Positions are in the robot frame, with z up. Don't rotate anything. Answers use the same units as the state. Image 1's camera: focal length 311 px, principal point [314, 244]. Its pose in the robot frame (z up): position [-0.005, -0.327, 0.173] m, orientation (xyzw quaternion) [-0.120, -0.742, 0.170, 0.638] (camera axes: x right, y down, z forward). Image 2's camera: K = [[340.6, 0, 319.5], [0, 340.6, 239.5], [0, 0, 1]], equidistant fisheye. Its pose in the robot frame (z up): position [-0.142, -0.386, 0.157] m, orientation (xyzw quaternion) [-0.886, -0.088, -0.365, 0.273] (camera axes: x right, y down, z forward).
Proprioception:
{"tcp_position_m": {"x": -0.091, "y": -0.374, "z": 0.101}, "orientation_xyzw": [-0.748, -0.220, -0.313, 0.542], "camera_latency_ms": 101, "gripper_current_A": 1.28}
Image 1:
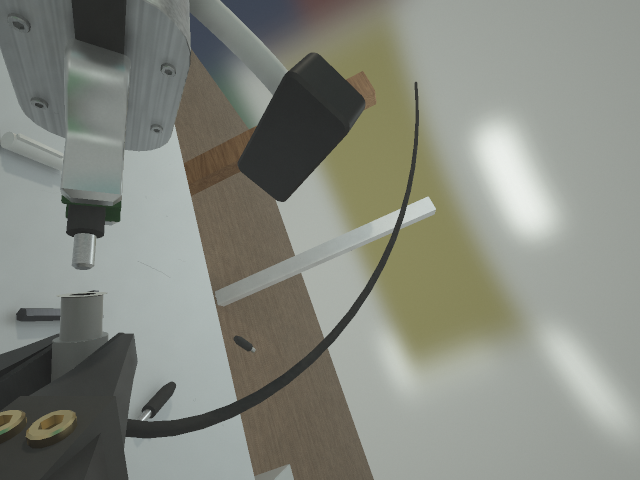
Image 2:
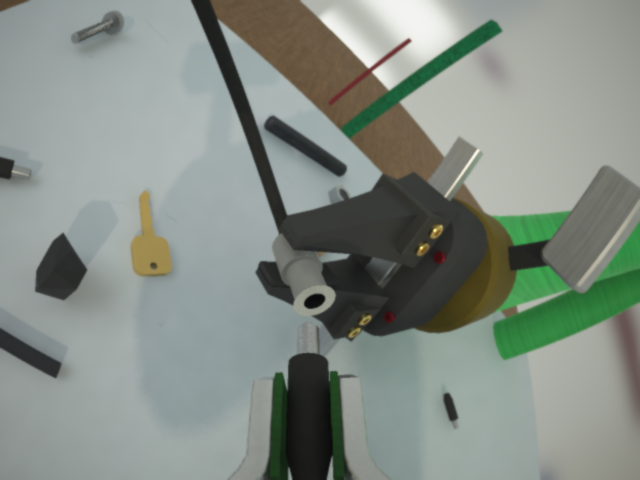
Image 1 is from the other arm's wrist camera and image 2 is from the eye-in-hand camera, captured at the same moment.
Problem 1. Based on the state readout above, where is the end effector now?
{"x": -0.091, "y": -0.374, "z": 0.101}
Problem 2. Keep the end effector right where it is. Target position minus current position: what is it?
{"x": 0.000, "y": 0.000, "z": 0.000}
